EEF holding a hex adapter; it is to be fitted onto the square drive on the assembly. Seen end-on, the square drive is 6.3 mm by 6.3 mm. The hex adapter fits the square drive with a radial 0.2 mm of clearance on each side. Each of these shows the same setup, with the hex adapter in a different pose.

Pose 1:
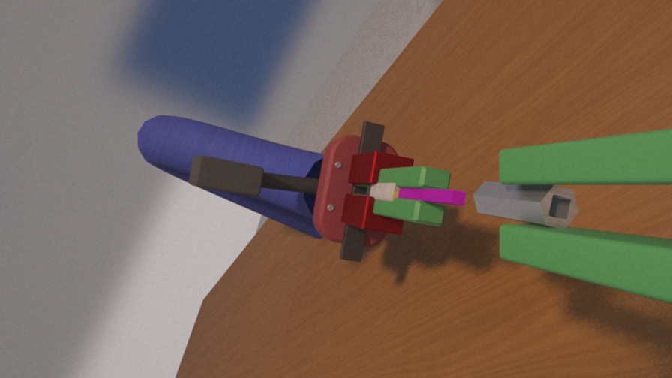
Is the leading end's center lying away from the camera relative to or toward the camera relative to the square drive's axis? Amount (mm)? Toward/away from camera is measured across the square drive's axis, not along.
Toward, 3.9 mm
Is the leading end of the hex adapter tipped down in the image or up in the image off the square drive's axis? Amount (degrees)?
Up, 2°
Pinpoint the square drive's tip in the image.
(458, 197)

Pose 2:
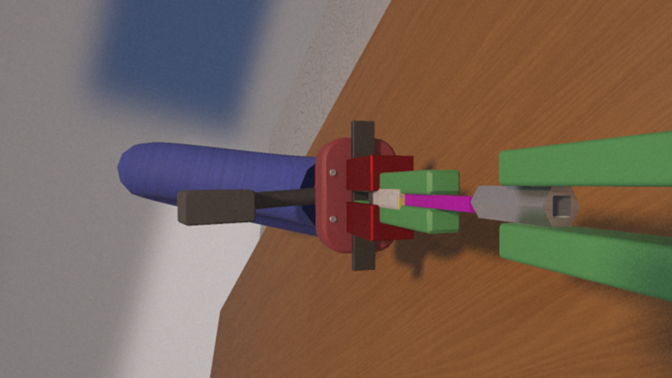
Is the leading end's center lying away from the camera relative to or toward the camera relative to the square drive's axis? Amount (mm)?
0.0 mm
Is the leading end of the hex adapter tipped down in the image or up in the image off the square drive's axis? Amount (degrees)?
0°
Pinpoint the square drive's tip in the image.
(476, 204)

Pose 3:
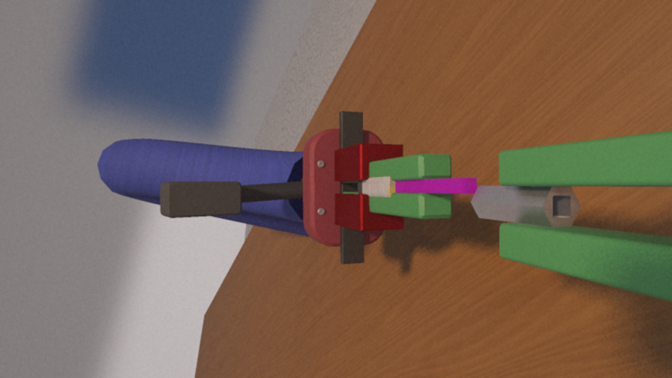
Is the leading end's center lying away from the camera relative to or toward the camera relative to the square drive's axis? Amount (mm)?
Away, 4.7 mm
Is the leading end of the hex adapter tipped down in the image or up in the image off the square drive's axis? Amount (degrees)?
Up, 1°
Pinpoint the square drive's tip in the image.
(470, 185)

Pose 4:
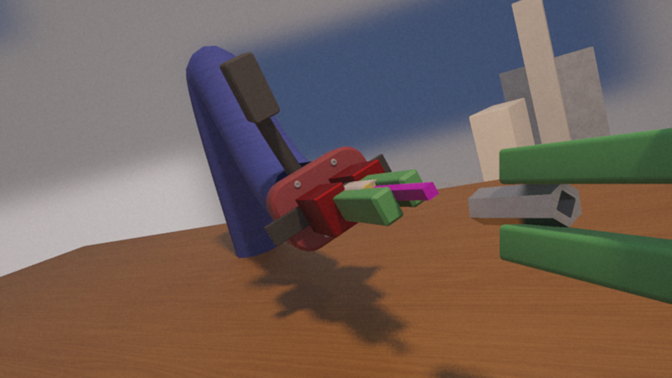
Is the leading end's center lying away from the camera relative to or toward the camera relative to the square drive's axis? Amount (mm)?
Away, 5.7 mm
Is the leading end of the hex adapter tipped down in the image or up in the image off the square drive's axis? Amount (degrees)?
Down, 2°
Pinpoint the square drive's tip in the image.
(430, 191)

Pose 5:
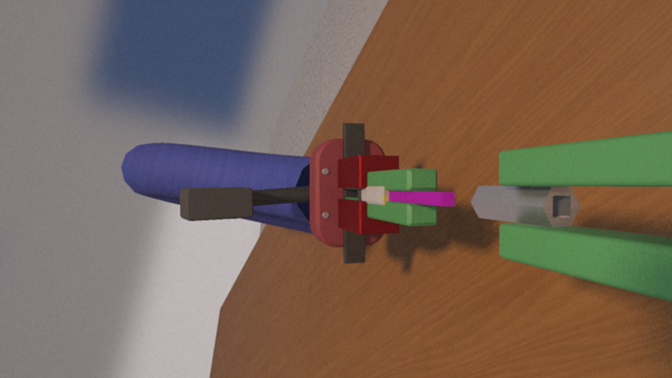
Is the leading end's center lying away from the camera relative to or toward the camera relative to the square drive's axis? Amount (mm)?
0.0 mm
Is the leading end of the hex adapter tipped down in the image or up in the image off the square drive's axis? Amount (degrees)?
0°
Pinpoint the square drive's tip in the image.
(448, 199)

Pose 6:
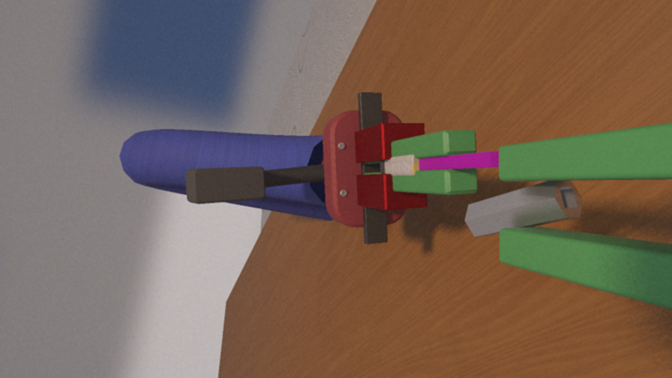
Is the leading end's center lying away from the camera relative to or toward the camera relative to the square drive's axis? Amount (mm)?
Toward, 10.0 mm
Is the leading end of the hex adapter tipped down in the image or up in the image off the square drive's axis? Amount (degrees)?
Down, 16°
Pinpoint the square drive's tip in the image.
(497, 159)

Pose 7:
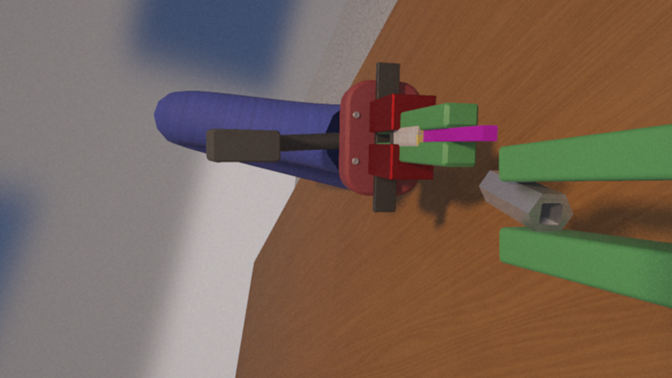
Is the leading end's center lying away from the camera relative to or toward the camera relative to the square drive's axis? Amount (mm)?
0.0 mm
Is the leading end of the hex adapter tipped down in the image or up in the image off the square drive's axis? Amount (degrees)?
Up, 8°
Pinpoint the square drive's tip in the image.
(490, 133)

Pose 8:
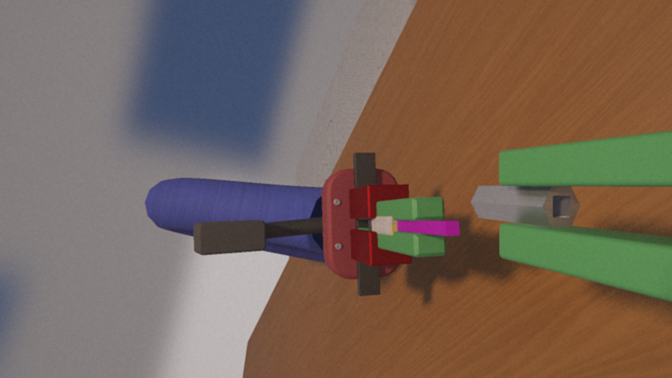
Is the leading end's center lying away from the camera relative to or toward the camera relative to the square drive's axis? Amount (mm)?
Away, 2.9 mm
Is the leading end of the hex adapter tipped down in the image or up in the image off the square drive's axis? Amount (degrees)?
Up, 4°
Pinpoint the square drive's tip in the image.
(452, 228)
